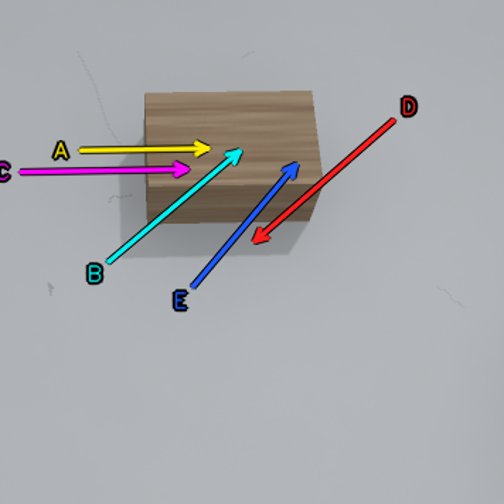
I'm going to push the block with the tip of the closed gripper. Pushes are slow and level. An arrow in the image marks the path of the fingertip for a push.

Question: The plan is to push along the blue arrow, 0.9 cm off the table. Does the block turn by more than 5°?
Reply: Yes.
